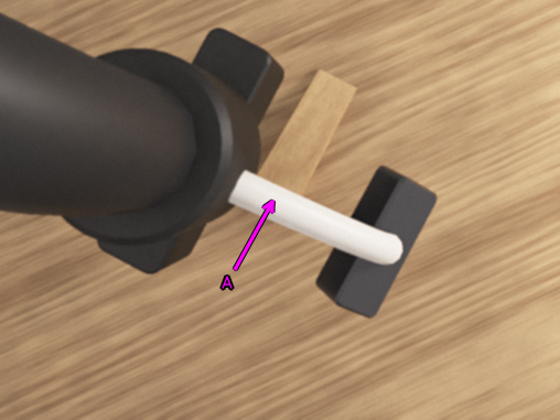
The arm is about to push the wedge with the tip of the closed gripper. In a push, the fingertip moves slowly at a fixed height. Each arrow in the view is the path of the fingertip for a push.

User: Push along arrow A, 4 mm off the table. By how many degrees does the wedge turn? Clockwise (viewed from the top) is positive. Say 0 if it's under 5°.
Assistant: 0

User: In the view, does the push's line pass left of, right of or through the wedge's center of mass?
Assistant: Through it

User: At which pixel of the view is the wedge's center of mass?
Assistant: (293, 161)

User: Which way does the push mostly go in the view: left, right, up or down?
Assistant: up

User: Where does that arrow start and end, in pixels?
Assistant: From (235, 268) to (272, 201)
